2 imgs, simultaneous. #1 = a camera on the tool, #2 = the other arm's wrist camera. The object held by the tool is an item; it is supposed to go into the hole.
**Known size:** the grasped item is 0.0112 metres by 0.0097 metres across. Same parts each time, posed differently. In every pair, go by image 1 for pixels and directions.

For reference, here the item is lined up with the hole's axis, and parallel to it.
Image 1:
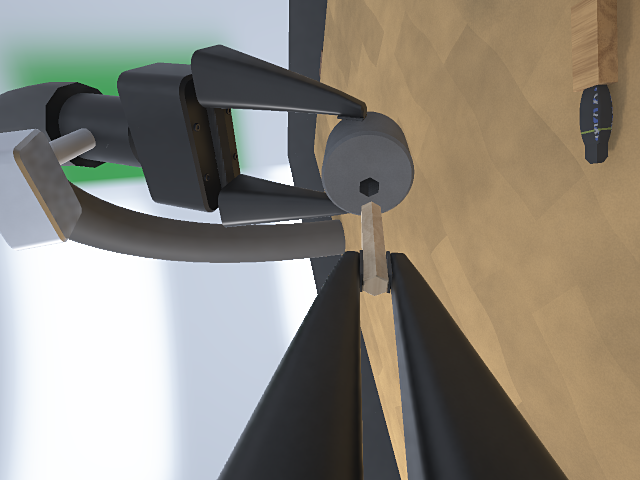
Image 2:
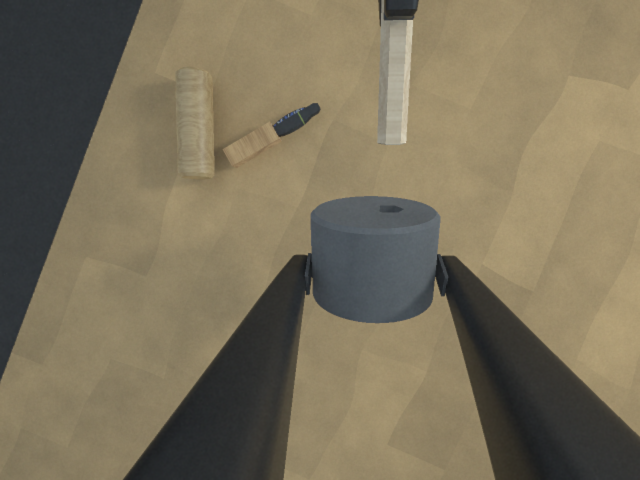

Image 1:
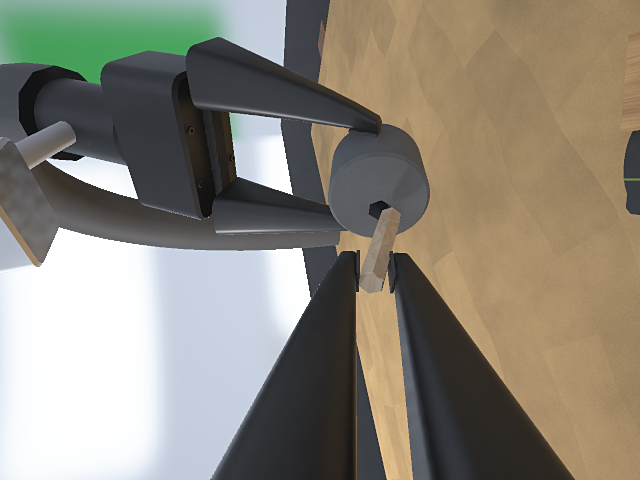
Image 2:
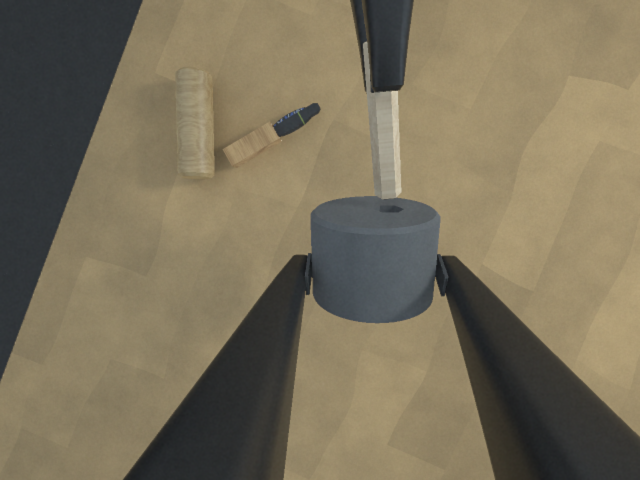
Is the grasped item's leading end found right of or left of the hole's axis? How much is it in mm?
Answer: right, 5 mm
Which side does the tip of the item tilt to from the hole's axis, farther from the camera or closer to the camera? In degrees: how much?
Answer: farther, 9.4°
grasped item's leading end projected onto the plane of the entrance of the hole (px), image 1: x=390, y=211
